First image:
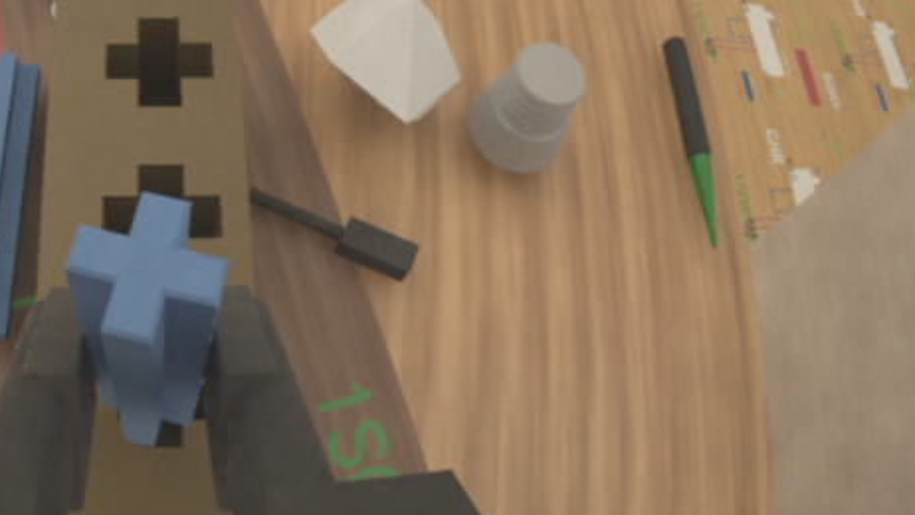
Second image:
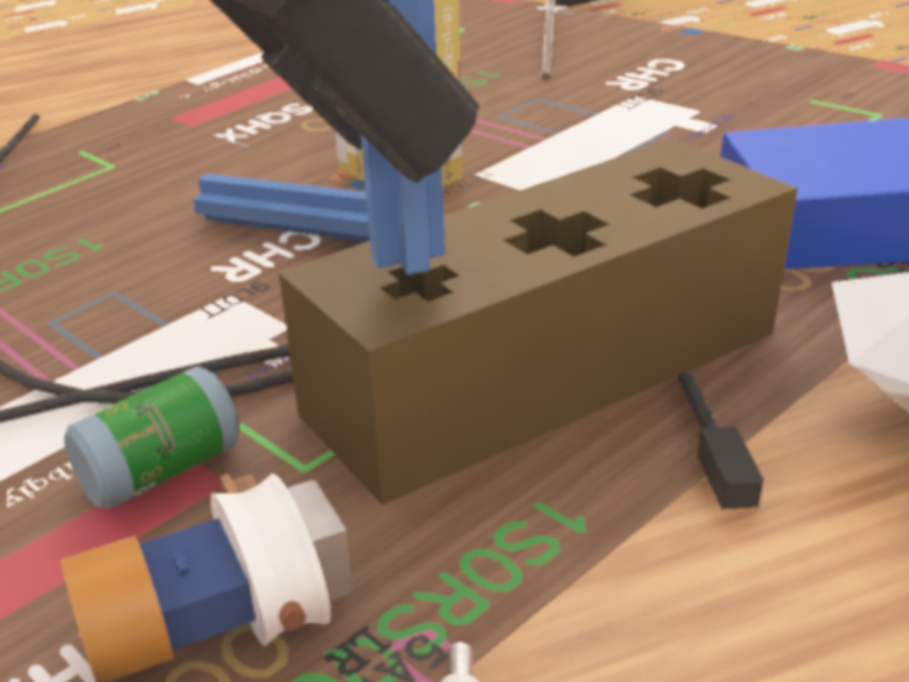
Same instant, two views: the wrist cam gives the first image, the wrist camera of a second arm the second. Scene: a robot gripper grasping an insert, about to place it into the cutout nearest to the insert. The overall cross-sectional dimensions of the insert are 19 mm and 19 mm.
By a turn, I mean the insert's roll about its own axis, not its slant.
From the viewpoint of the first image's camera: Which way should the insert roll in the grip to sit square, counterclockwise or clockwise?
counterclockwise
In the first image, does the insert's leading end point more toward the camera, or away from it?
away
